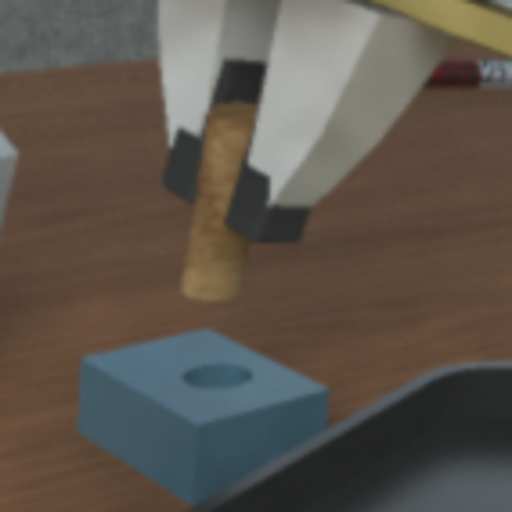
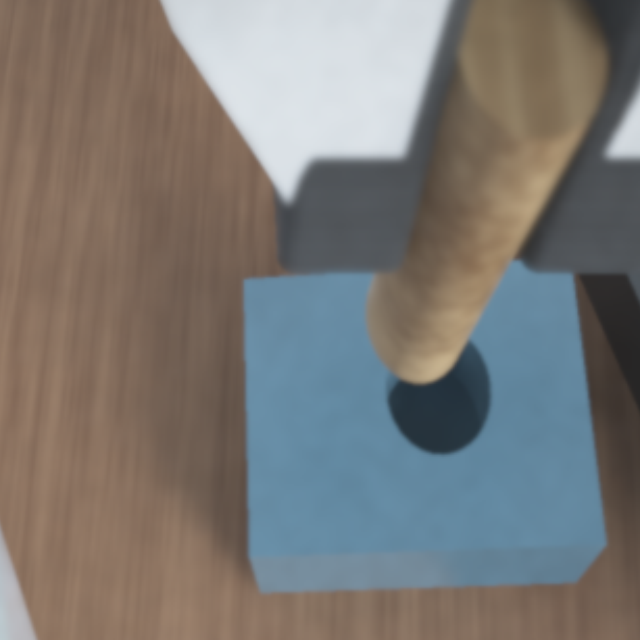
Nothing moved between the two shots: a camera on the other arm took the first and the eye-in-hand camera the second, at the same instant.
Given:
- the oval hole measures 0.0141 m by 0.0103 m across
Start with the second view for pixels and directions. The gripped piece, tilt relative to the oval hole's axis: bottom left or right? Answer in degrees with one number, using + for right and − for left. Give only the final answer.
-7.9
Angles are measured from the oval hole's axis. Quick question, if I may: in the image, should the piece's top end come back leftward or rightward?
It should come back 7.9° leftward.
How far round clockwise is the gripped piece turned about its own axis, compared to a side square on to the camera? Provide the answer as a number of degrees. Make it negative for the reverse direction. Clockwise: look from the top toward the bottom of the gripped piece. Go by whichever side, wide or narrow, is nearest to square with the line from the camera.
-24.8
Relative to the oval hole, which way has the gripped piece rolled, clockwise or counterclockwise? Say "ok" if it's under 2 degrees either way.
ok
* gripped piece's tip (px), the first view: x=211, y=288
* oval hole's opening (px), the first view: x=217, y=376
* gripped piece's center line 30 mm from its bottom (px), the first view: x=237, y=134
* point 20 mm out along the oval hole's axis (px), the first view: x=224, y=272
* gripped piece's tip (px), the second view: x=414, y=317
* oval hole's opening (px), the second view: x=438, y=388
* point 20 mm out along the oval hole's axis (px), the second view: x=456, y=292
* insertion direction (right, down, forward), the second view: [0.14, 0.32, 0.94]
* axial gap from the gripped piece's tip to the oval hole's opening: 15.9 mm
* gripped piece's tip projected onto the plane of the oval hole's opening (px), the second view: x=405, y=390
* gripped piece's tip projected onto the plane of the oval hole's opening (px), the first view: x=206, y=370
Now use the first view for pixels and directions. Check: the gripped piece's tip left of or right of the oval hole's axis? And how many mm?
left, 2.1 mm
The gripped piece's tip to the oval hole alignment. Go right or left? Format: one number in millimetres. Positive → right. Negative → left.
2.1
